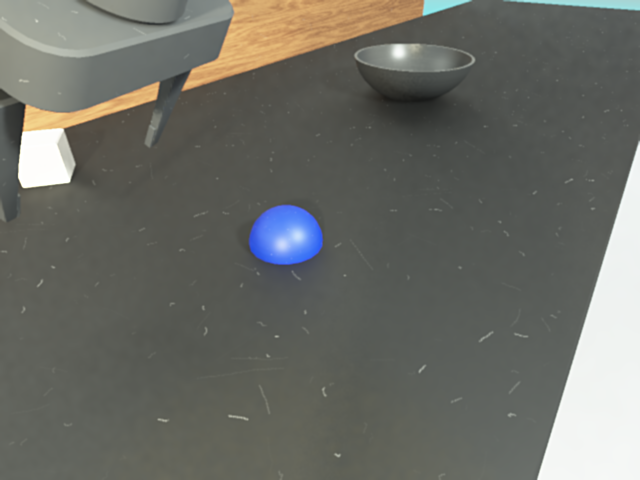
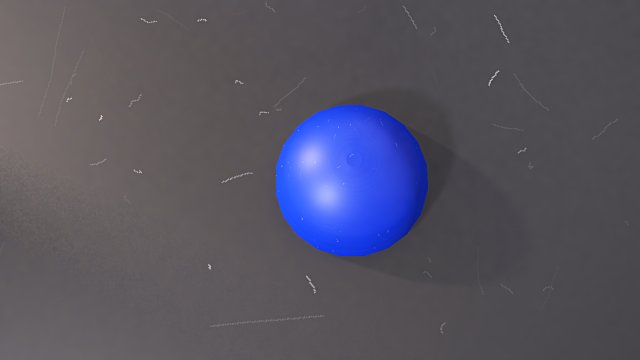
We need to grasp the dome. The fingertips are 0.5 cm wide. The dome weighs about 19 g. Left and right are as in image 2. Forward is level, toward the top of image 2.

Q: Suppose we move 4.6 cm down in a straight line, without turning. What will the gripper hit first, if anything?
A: Nothing
